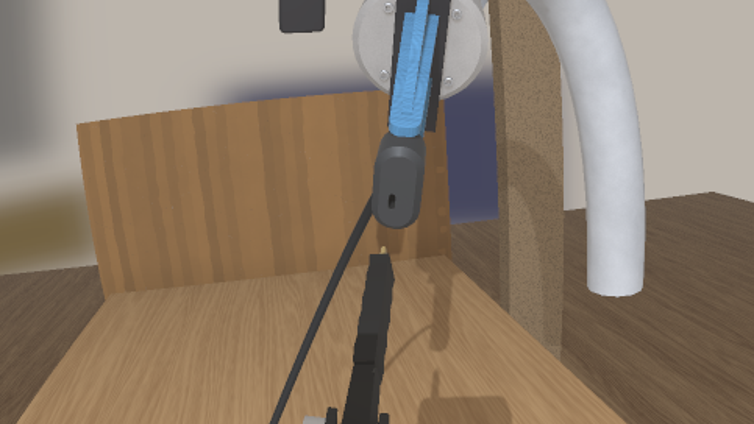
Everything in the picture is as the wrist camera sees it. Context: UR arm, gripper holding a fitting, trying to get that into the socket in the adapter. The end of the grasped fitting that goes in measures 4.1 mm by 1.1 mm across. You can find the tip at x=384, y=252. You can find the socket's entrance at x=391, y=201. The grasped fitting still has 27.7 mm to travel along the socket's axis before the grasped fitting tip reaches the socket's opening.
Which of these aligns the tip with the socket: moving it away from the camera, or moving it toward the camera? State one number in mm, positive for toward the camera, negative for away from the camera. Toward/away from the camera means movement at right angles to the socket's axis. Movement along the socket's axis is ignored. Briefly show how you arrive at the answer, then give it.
Tip at x=384, y=252, socket at x=391, y=201
Gap along the axis ≈ 27.7 mm
Pushed straight in, it lands at x=394, y=197
Its miss has a component of 5.1 px toward the camera
Scale that way ≈ 3.1 px/mm
Offset = 5.1 / 3.1 = 1.6 mm
Answer: -1.6
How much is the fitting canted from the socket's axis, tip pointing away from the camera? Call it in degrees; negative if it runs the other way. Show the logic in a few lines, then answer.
If it were straight, the fitting would be seen about 35° from end-on
It's seen about 42° from end-on
Its tail end leans 42 - 35 = 7° away from the camera, so its tip points toward the camera
Answer: -7
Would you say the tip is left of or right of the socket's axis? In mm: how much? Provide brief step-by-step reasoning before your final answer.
Tip at x=384, y=252, socket at x=391, y=201
Gap along the axis ≈ 27.7 mm
Pushed straight in, it lands at x=394, y=197
Its miss has a component of 1.5 px right
Scale that way ≈ 3.56 px/mm
Offset = 1.5 / 3.56 = 0.4 mm
Answer: 0.4 mm right
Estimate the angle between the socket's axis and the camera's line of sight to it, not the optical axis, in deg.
29
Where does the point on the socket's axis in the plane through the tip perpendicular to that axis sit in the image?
x=381, y=257
